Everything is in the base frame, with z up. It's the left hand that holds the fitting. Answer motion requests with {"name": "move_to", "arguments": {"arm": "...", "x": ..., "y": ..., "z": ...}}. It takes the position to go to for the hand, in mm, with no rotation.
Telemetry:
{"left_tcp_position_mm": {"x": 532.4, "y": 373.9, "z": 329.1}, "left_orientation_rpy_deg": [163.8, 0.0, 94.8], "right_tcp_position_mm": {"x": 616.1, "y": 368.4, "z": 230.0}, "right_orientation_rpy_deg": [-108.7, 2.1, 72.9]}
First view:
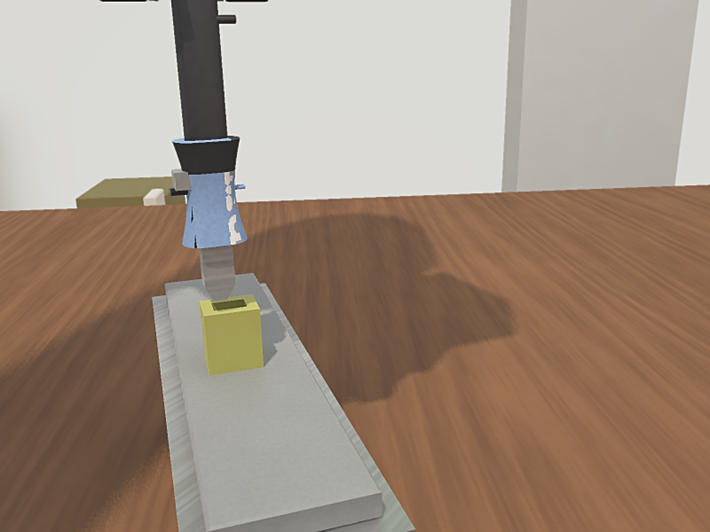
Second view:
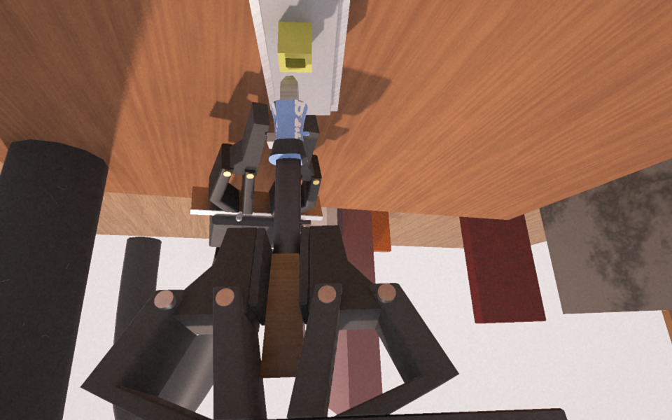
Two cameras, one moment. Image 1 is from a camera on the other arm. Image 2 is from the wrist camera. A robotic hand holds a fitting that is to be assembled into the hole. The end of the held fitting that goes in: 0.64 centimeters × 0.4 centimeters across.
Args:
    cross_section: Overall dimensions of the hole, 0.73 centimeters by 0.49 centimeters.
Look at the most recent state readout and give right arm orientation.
[-108.7, 2.1, 72.9]
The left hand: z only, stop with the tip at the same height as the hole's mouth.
{"name": "move_to", "arguments": {"arm": "left", "x": 532.4, "y": 373.9, "z": 326.1}}
